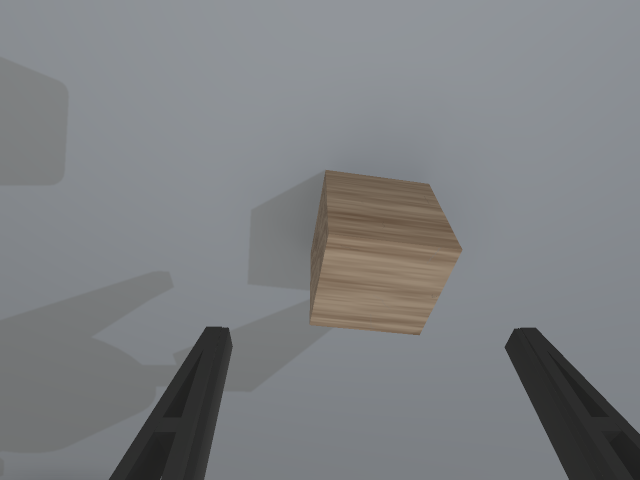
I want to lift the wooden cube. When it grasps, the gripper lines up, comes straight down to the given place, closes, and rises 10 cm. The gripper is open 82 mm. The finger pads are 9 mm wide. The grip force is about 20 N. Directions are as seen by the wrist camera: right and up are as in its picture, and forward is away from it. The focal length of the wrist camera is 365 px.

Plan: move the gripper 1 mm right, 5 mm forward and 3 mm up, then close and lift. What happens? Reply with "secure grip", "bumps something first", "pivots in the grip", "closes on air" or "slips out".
closes on air

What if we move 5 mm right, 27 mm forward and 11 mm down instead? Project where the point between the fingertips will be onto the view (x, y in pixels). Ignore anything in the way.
(374, 348)

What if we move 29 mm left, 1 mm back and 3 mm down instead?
(270, 349)
